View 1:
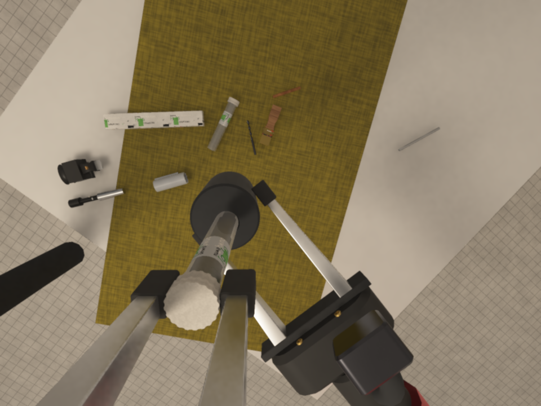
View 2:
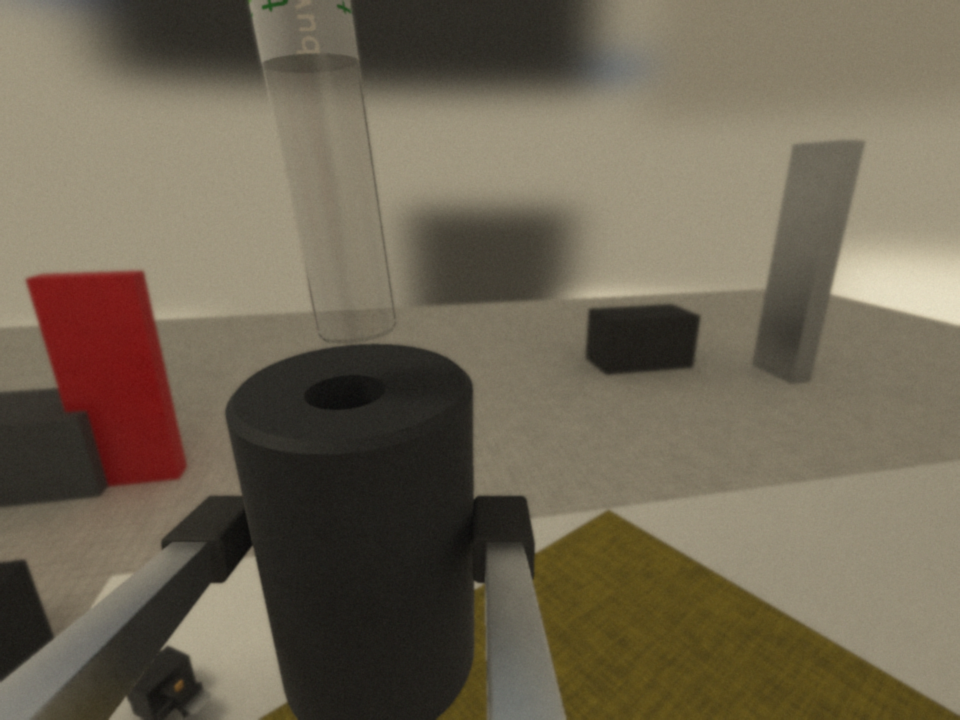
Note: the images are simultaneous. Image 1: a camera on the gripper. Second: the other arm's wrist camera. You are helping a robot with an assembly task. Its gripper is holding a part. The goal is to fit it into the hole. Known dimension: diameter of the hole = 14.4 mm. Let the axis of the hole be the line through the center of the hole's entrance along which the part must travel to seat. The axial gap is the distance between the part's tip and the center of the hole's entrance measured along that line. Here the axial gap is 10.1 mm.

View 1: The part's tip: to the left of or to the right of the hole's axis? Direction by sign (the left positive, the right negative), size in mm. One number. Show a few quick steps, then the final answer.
Leading end at (227,221), hole at (228,223)
Gap along the axis ≈ 10.1 mm
Pushed straight in, it lands at (227,217)
Its miss has a component of 1.5 px to the left
Scale that way ≈ 1.58 px/mm
Offset = 1.5 / 1.58 = 0.9 mm
Final answer: +0.9
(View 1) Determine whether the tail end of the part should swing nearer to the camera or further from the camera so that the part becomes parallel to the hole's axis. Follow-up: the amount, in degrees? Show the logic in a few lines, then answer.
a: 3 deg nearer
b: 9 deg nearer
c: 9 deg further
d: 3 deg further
Leading end at (227,221)
50 mm back along its center line: (211,257)
If it were straight, that would be at (221,254)
The difference has a component of 5.0 px further from the camera
At about 2.17 px/mm, that's 5.0 / 2.17 = 2.3 mm
Its tail end leans asin(2.3 / 50) = 3° that way, so its leading end points nearer to the camera
Final answer: a
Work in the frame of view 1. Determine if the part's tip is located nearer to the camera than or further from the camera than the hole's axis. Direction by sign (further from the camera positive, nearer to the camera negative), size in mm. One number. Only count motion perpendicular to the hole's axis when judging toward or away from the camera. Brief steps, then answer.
View 1: leading end at (227,221), hole at (228,223)
View 2: leading end at (358,332), hole at (345,391)
Let g be the gap along the axis, d the offset away from view 1's camera, and s the offset to the right in view 1
s ≈ -0.9 mm
In view 1 it looks -1.0 mm out along the axis: 0.29 g + 0.96 d + 0.01 s = -1.0
In view 2 it looks 10.2 mm out along the axis: 0.91 g - 0.18 d - 0.38 s = 10.2
Solving: g = 10.0 mm, d = -4.1 mm
Final answer: -4.1
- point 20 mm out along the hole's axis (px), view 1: (226,233)
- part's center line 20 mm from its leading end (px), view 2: (338,217)
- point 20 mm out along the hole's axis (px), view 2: (333,282)
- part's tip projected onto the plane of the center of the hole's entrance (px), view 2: (363,383)
